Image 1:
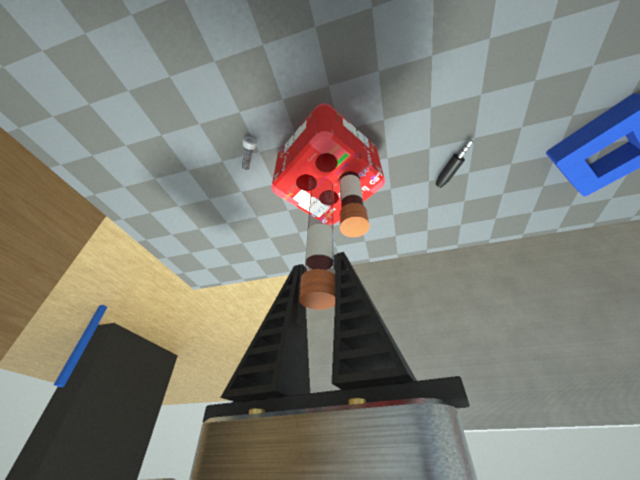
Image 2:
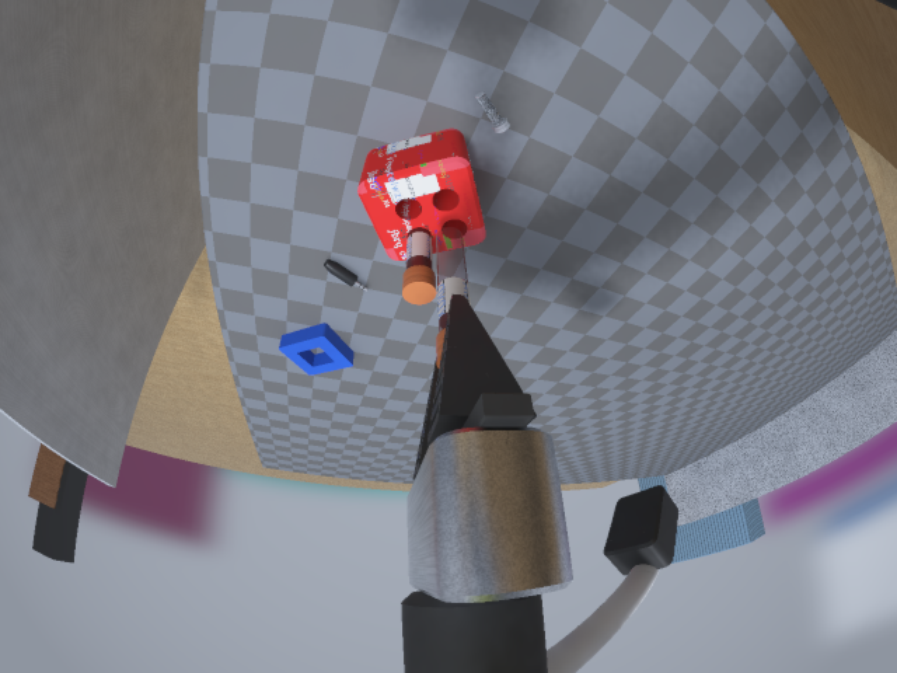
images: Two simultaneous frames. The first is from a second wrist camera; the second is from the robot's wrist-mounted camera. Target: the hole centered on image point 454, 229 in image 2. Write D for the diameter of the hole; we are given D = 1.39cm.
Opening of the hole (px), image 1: (326, 163)
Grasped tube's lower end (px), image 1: (322, 185)
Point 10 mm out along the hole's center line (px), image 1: (326, 172)
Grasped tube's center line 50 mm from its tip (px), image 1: (319, 252)
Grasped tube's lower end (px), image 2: (449, 236)
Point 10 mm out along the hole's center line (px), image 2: (455, 241)
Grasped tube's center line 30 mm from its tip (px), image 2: (452, 277)
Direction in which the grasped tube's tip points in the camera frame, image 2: [-0.04, -0.79, 0.61]
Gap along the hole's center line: 14 mm
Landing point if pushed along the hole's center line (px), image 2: (447, 220)
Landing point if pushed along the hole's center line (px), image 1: (321, 171)
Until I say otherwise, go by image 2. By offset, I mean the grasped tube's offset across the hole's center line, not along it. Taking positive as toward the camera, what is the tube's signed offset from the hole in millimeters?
+6 mm
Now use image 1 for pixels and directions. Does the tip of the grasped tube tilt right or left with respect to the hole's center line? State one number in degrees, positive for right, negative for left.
2
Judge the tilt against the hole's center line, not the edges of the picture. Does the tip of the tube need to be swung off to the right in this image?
No.
